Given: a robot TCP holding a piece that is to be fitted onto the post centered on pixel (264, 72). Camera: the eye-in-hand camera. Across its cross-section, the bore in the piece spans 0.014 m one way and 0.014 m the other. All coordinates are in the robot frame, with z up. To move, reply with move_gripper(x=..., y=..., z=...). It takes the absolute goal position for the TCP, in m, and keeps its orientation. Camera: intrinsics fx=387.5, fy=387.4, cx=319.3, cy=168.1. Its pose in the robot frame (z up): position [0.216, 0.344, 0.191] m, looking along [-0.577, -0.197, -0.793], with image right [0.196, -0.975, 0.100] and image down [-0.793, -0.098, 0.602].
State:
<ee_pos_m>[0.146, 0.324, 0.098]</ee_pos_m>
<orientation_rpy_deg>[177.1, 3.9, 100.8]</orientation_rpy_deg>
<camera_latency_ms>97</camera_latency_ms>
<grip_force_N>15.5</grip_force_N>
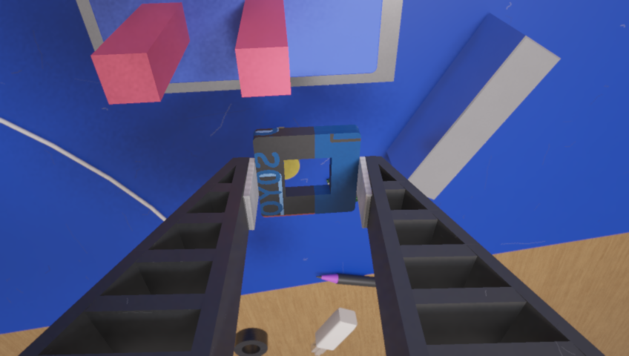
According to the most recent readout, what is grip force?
15.5 N
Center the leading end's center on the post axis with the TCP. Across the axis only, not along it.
move_gripper(x=0.175, y=0.340, z=0.098)
